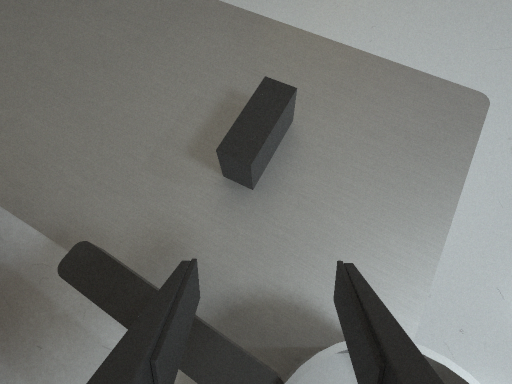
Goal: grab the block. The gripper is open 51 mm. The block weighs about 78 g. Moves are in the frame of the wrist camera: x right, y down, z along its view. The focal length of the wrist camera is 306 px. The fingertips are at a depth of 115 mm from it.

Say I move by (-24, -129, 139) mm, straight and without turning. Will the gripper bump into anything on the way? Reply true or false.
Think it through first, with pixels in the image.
Path of the gripper's tip: (266, 279) to (232, 75)
Height above the table: 106 mm to 33 mm
After 156 mm, a finger hits the block at (270, 106).
Answer: true

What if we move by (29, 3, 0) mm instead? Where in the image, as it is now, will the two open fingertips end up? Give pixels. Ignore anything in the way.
(276, 286) and (413, 288)

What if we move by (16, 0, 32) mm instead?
(244, 259) and (350, 260)

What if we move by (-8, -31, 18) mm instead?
(187, 195) and (305, 196)

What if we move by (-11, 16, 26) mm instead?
(185, 297) and (295, 299)

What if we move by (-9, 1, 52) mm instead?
(199, 253) and (293, 254)

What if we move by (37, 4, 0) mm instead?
(297, 288) and (434, 290)

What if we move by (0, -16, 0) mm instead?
(198, 235) and (334, 237)
